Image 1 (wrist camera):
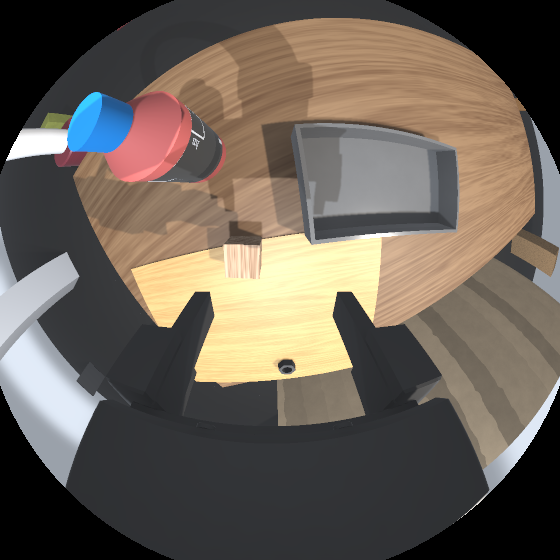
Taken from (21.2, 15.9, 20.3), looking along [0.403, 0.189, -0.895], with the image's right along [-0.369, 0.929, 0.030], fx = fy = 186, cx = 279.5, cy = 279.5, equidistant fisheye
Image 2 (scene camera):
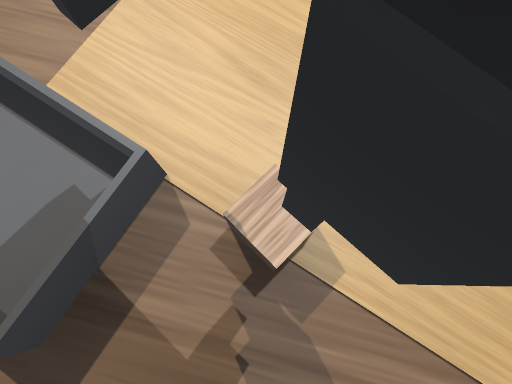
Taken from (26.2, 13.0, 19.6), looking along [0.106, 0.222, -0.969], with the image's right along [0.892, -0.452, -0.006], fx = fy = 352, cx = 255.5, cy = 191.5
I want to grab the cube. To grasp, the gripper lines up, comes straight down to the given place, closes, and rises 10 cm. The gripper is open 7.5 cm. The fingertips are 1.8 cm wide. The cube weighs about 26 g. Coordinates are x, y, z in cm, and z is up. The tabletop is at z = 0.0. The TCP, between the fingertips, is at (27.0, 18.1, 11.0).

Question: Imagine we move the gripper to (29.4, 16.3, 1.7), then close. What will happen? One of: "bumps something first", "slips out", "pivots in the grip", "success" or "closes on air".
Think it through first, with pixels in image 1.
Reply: Open fingertips: (216, 268) and (284, 268)
Their height above the table: 1.7 cm
Way in: clear.
The fingers overlap it by 1.8 cm from their tips.
Width at the pads: 3.5 cm
Once gripped, the pads press on it head-on.
Weight: about 26 g
Center of mass: (244, 256), 1.4 cm horizontally from the middle of where it's gripped
The pads can hold that.
Answer: success
